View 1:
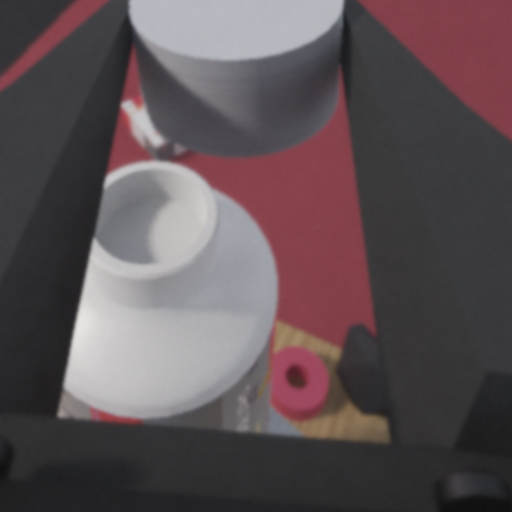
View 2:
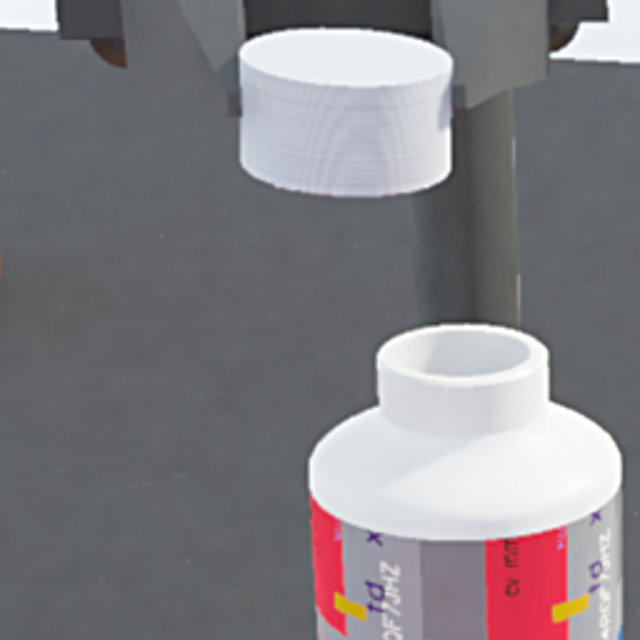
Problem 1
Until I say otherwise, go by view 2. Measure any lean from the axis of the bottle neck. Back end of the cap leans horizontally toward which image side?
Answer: Right

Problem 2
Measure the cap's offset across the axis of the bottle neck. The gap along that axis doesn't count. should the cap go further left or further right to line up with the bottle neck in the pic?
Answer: further right

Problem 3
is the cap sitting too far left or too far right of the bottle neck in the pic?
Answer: too far left
